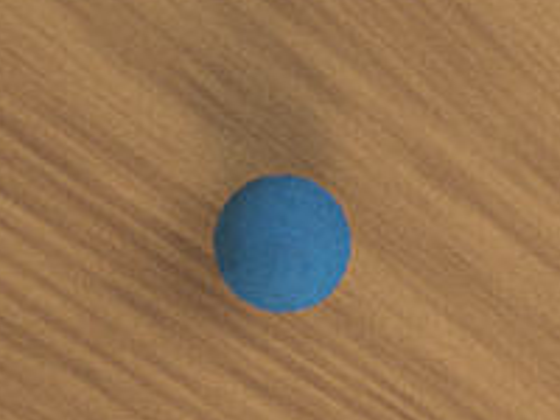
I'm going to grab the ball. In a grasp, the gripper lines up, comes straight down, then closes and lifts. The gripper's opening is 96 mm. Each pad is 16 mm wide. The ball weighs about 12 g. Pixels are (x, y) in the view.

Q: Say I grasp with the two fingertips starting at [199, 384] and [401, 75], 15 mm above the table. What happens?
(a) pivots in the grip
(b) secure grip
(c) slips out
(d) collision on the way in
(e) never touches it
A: b
